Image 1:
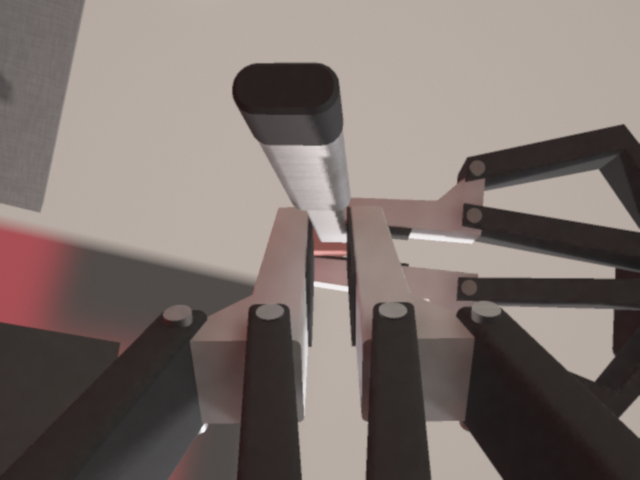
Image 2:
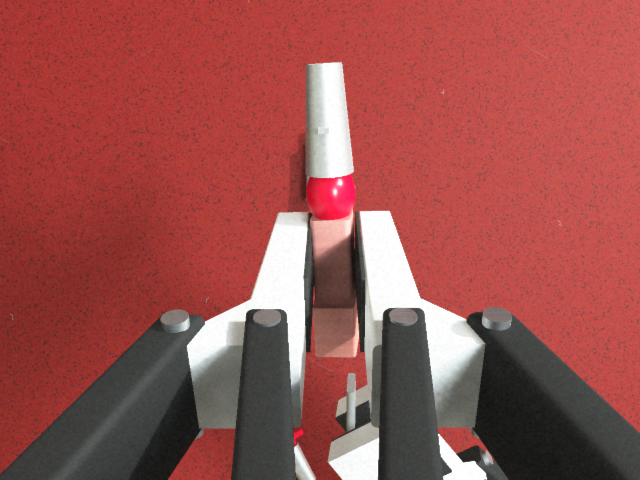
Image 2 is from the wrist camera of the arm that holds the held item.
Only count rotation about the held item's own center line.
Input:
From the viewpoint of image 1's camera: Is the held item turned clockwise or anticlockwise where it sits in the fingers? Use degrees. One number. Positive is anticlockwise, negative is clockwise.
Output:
7
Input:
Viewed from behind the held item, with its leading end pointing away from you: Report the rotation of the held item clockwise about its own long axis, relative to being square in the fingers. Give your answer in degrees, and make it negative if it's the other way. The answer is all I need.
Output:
7
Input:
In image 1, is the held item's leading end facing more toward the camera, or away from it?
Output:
toward
